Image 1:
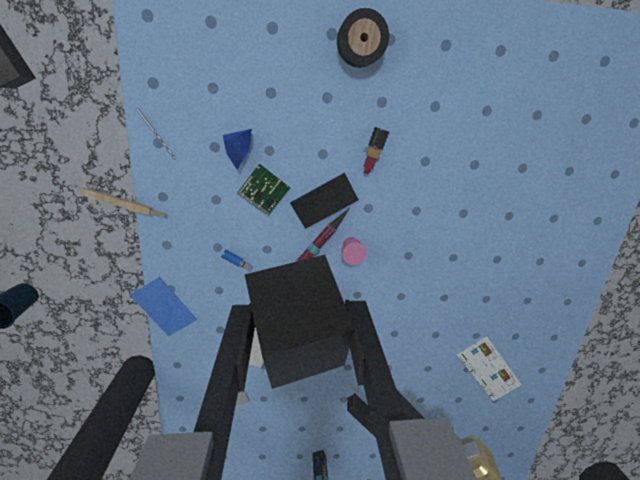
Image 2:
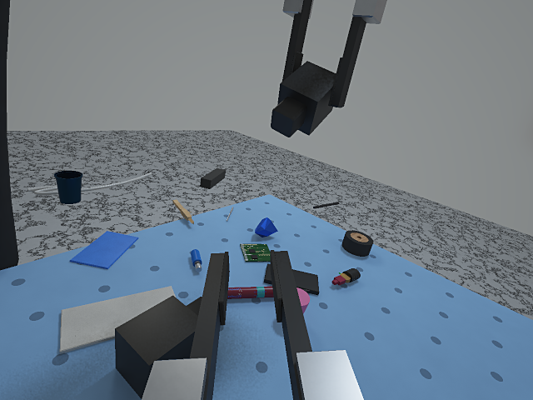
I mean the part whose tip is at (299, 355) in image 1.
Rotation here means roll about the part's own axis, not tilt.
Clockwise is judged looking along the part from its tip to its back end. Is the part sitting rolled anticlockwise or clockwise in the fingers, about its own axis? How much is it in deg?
clockwise, 14.6 degrees
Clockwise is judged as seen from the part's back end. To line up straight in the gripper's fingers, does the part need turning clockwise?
yes
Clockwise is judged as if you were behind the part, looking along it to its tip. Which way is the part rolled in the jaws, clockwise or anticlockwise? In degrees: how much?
anticlockwise, 14.6 degrees
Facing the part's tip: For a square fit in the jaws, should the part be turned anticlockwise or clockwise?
anticlockwise
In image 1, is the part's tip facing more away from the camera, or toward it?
away
